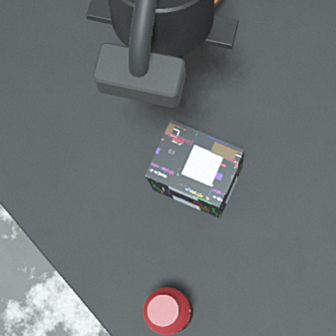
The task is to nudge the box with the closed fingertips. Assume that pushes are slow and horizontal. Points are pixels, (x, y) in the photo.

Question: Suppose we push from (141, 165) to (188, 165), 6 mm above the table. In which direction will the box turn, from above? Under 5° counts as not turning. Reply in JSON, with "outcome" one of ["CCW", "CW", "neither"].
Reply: {"outcome": "CW"}
